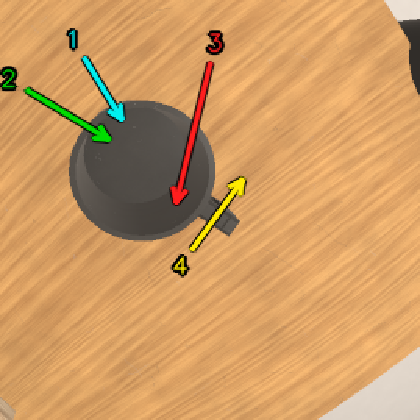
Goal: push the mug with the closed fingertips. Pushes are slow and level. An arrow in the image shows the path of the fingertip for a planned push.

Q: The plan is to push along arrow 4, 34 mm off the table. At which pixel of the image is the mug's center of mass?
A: (145, 165)

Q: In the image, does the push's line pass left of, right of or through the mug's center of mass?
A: Right of it

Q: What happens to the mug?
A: It slides, and turns counterclockwise by about 35° (seen from above).
